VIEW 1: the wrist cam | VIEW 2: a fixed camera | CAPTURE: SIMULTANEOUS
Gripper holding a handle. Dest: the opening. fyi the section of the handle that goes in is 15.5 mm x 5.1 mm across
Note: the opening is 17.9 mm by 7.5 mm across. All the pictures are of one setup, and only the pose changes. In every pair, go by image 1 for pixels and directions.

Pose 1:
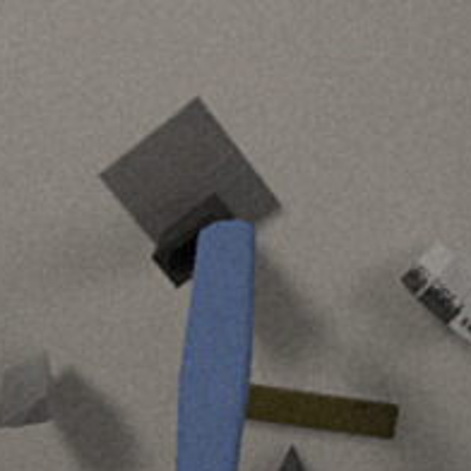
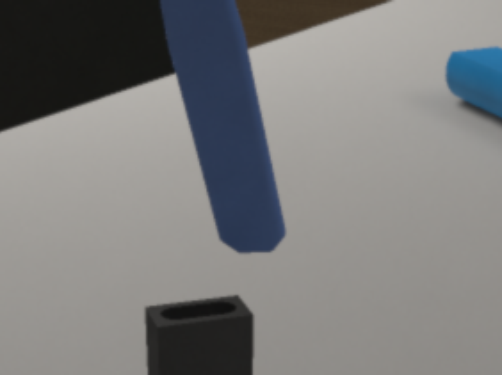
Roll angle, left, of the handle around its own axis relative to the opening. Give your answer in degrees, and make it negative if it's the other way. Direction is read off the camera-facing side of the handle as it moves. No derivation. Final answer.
-30
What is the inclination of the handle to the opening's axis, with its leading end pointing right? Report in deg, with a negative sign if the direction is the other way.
+3
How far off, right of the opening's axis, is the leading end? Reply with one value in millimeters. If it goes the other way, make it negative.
+10.1
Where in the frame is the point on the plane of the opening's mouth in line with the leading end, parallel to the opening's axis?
(228,216)
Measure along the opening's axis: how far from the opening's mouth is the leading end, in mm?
12.7 mm

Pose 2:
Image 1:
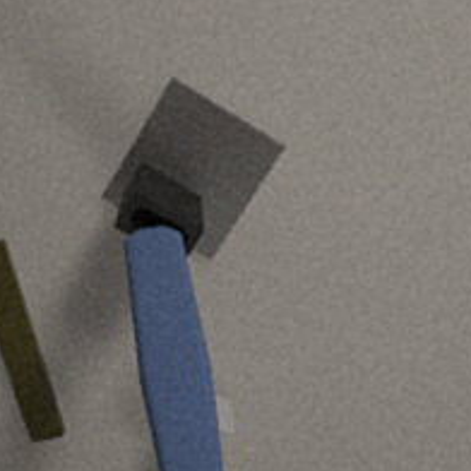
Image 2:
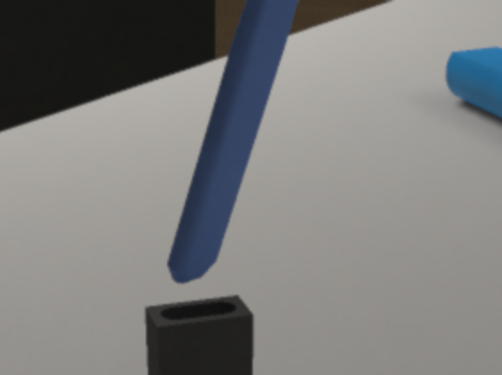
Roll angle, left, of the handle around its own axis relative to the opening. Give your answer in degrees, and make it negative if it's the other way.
+37
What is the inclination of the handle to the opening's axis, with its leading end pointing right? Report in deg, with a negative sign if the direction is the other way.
-9
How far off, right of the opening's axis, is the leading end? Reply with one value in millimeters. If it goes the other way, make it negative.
-2.0
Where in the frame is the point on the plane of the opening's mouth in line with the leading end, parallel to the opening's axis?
(152,223)
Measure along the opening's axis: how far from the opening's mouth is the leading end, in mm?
8.2 mm
